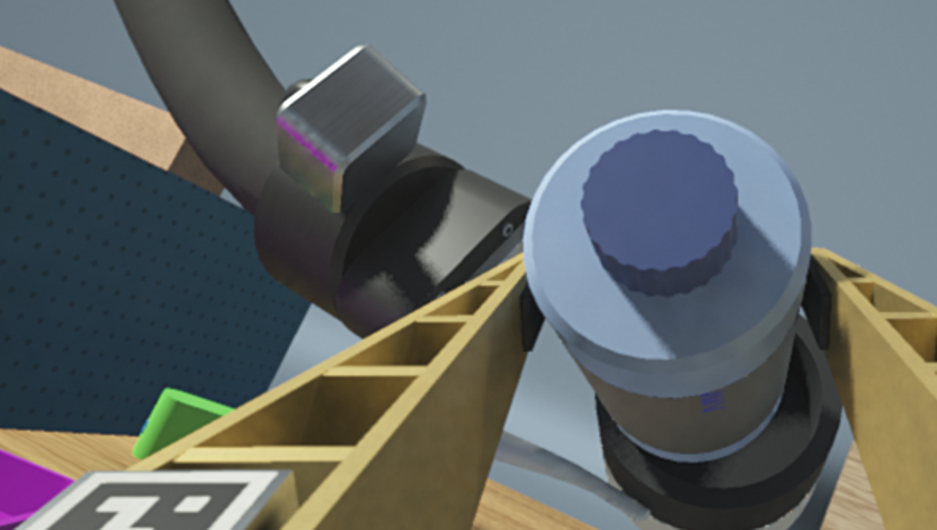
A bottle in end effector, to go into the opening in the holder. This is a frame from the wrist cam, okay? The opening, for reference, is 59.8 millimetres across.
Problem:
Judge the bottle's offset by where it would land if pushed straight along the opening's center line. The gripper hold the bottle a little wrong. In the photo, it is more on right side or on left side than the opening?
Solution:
Left side

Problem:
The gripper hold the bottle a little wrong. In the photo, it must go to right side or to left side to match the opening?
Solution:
Right side

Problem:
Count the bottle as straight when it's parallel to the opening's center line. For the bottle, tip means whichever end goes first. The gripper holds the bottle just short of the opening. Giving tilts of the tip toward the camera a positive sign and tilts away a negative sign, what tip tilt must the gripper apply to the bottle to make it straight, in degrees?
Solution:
+12.8°

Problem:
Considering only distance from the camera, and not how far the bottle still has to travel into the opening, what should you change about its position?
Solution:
Move it farther from the camera

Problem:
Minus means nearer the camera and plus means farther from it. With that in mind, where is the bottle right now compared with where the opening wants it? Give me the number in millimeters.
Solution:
-1.1 mm

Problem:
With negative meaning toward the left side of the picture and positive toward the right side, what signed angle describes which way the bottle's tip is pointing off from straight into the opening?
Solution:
+3.6°

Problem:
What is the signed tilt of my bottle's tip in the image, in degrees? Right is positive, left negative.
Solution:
3.6°

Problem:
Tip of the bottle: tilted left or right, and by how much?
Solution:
Right by 3.6°
